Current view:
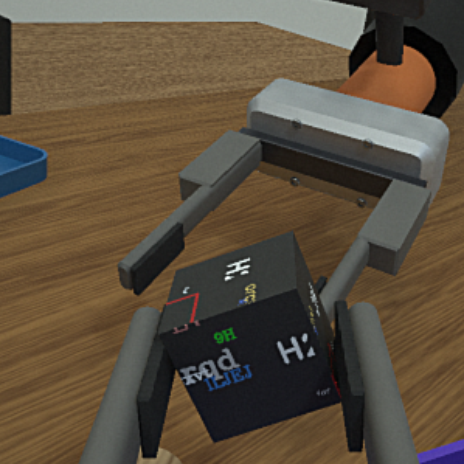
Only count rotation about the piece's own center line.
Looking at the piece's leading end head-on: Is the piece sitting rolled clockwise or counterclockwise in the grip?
clockwise
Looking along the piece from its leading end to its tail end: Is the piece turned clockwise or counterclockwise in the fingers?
clockwise
